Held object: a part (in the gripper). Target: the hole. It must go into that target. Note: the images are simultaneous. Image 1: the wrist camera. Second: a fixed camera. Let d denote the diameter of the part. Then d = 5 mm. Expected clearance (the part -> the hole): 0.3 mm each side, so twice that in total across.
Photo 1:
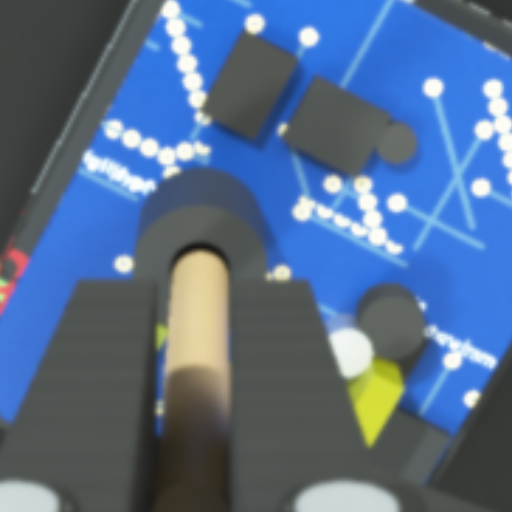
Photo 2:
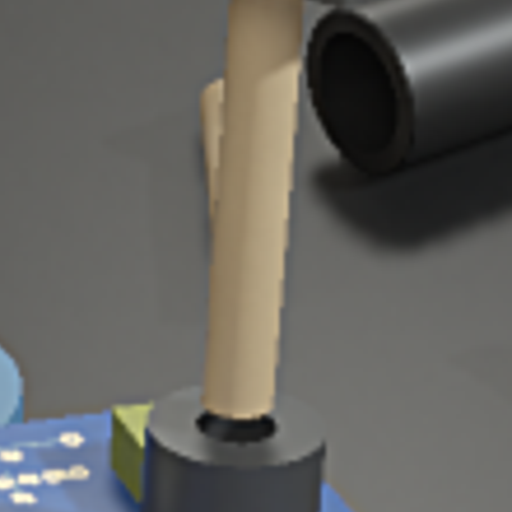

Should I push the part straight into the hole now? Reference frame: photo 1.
Yes. It's lined up and straight, so guide it straight in.
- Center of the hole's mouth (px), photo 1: (199, 271)
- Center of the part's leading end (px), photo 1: (200, 278)
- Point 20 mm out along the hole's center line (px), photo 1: (197, 356)
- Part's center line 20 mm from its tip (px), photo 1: (196, 366)
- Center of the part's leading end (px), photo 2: (236, 402)
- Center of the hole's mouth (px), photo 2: (236, 424)
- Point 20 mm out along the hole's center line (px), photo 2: (256, 157)
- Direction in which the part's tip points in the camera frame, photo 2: [-0.07, 0.94, 0.33]
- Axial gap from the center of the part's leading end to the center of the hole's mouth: 1.7 mm
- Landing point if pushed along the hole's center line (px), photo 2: (235, 424)
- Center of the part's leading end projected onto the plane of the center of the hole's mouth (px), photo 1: (200, 271)
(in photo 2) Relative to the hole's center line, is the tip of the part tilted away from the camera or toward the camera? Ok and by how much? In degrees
0°
